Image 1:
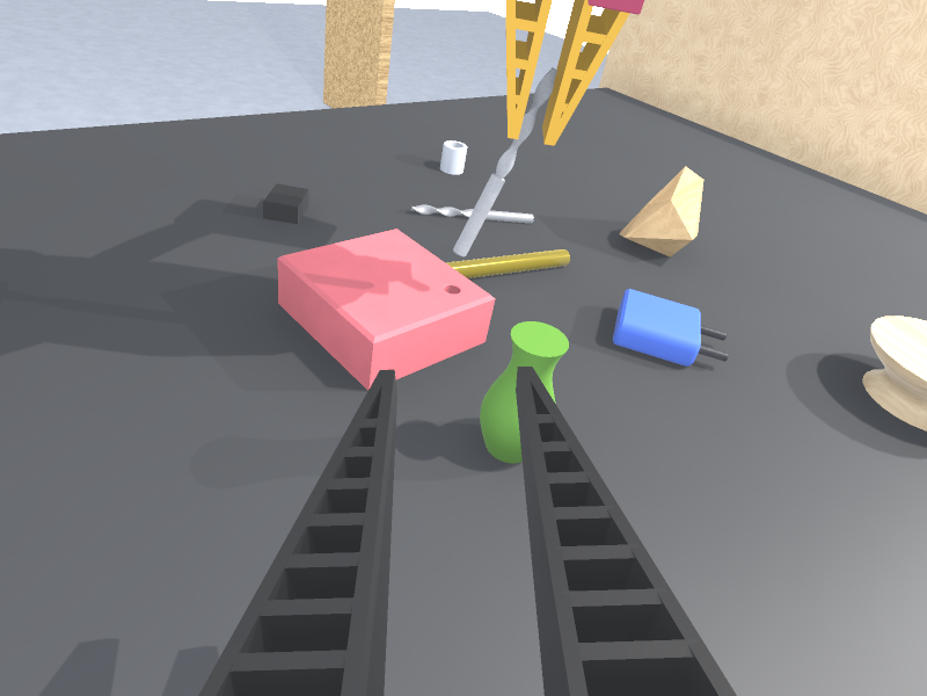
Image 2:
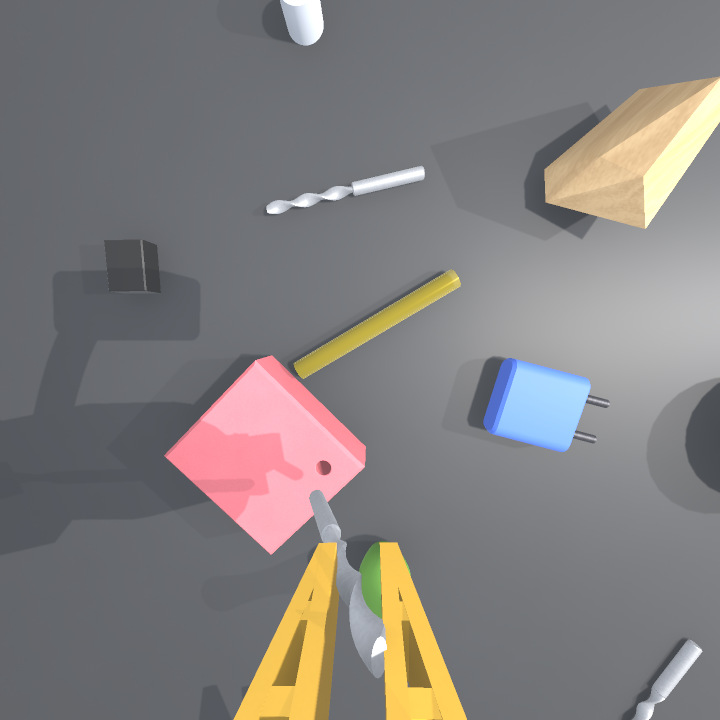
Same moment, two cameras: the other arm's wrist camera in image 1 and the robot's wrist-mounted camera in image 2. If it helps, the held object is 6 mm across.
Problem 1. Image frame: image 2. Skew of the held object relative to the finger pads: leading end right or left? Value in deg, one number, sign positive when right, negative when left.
-18
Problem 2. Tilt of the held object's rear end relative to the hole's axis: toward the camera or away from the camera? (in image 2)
toward
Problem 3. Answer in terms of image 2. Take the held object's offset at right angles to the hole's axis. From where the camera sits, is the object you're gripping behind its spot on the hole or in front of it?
Behind
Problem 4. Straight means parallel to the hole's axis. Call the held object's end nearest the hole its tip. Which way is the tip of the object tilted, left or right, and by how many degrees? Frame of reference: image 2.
Left, 13 degrees
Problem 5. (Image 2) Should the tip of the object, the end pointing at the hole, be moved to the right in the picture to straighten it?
Yes
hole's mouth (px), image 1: (452, 289)
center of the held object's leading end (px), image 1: (458, 254)
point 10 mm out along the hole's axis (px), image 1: (455, 269)
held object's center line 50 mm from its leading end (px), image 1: (517, 141)
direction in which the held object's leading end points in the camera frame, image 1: [-0.46, 0.82, 0.36]
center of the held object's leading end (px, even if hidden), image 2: (316, 496)
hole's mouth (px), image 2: (323, 468)
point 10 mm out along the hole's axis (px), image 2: (319, 479)
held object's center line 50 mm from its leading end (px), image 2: (342, 562)
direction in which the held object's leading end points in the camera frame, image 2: [-0.27, 0.11, 0.96]
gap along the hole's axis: 18.9 mm
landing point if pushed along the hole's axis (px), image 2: (323, 474)
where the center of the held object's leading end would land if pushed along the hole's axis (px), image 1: (451, 292)
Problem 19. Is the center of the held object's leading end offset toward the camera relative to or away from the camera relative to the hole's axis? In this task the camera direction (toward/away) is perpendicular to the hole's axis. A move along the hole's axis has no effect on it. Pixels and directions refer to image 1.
toward
